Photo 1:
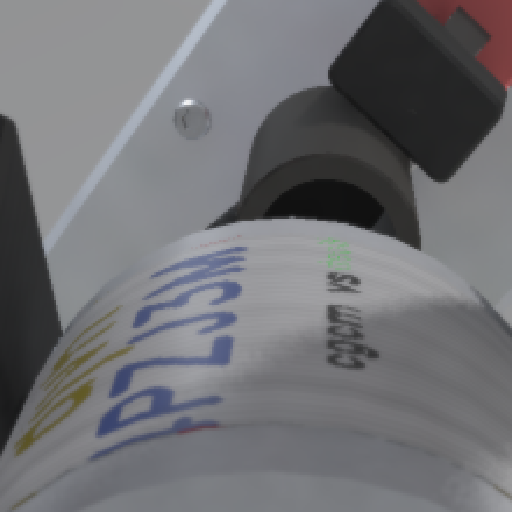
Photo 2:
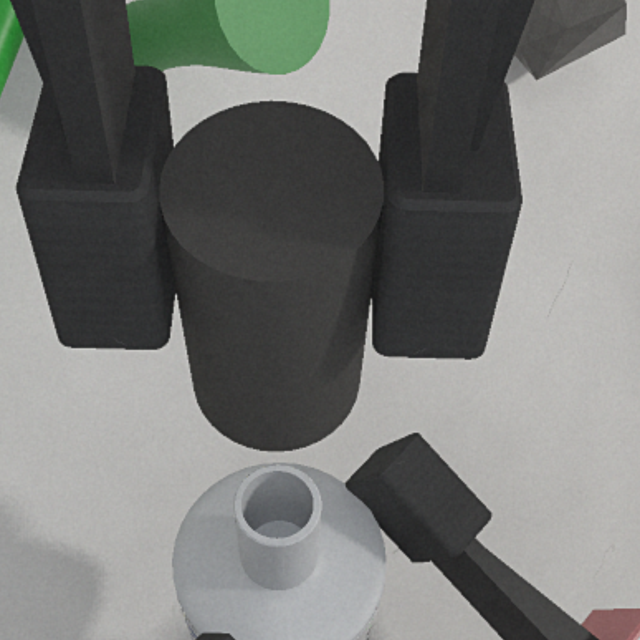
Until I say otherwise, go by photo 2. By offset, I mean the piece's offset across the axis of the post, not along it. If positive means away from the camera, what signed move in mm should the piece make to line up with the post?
-2.1 mm
